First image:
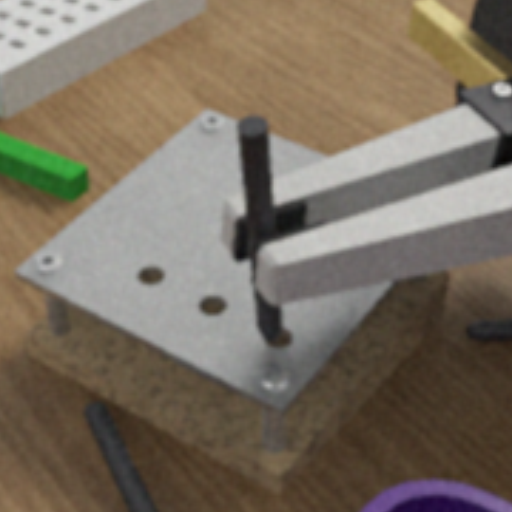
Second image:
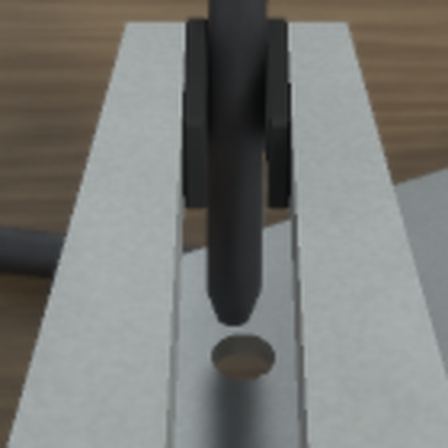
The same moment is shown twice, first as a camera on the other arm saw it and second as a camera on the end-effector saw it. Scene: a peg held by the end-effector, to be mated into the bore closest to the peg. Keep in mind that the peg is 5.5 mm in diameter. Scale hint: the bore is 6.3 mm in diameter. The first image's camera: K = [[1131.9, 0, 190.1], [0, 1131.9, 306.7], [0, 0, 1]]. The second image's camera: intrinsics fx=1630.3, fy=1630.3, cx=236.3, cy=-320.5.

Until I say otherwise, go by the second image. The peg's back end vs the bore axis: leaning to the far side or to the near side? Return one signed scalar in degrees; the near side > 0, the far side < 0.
-4.0
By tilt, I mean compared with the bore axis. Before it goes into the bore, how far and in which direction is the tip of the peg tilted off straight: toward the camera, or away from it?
4.0° toward the camera
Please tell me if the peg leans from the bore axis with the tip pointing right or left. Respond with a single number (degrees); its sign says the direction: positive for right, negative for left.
0.1
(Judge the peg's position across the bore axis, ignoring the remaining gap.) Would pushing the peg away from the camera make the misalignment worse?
Yes
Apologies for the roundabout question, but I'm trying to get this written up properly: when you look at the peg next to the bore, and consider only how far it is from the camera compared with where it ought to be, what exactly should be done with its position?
Move it closer to the camera
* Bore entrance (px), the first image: (278, 337)
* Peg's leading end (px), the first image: (270, 335)
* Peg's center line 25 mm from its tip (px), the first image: (263, 249)
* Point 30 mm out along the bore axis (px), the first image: (279, 230)
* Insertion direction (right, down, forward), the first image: [0.05, 0.70, 0.71]
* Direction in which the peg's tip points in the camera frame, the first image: [0.11, 0.68, 0.73]
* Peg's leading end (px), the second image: (233, 315)
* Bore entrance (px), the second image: (243, 356)
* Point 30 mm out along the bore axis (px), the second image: (248, 95)
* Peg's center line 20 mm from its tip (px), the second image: (236, 136)
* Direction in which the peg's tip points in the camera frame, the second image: [-0.01, 0.96, 0.27]
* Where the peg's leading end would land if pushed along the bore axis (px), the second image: (232, 339)
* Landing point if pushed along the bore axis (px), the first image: (270, 344)
